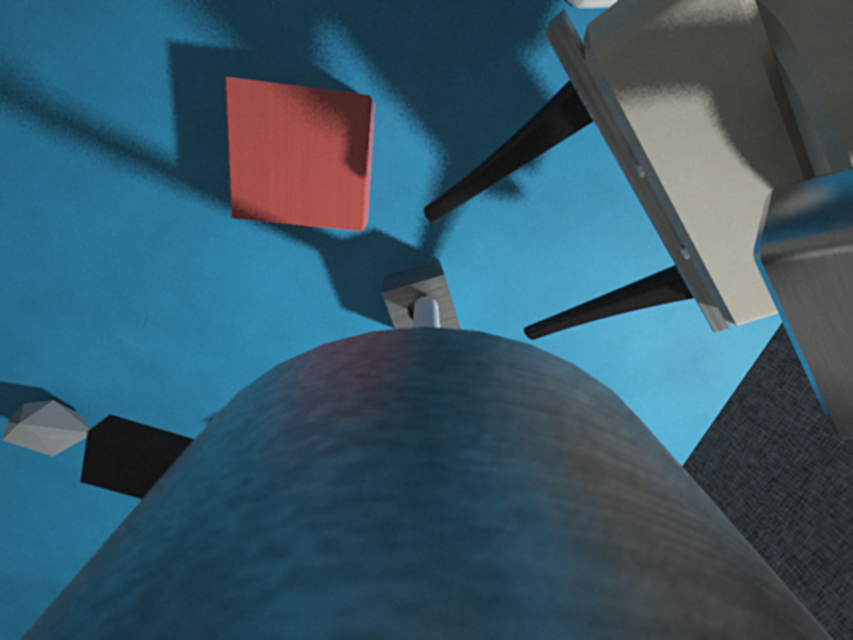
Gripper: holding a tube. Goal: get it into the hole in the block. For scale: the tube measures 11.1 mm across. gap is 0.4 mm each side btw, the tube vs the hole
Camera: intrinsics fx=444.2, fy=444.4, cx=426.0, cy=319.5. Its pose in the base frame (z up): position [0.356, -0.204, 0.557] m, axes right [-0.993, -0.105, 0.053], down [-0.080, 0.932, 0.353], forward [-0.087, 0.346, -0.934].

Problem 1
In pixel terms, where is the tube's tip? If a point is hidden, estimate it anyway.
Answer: (426, 307)

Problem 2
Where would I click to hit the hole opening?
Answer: (419, 310)

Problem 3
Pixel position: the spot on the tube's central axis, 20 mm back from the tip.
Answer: (426, 321)

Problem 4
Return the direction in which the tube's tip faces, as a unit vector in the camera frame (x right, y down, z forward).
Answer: [0.00, -0.31, 0.95]

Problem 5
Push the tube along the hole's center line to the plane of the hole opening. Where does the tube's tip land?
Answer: (425, 305)

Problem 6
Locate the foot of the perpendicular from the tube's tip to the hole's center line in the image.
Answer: (419, 313)

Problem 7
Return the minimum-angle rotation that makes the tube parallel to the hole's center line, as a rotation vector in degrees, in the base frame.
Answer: [-2, -3, 0]

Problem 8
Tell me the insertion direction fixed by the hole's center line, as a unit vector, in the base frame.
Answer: [0.00, 0.00, -1.00]

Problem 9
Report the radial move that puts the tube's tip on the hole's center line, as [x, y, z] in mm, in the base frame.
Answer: [2.7, 2.9, 0.0]

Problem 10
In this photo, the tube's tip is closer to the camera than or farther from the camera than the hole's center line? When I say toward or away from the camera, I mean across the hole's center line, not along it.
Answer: Closer

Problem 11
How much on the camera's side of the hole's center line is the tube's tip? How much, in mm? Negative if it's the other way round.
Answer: +2.2

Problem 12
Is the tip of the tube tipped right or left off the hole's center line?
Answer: Right

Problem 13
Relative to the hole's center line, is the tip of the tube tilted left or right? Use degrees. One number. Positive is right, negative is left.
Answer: +2.7

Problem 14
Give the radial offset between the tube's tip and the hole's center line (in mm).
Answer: 4.0 mm
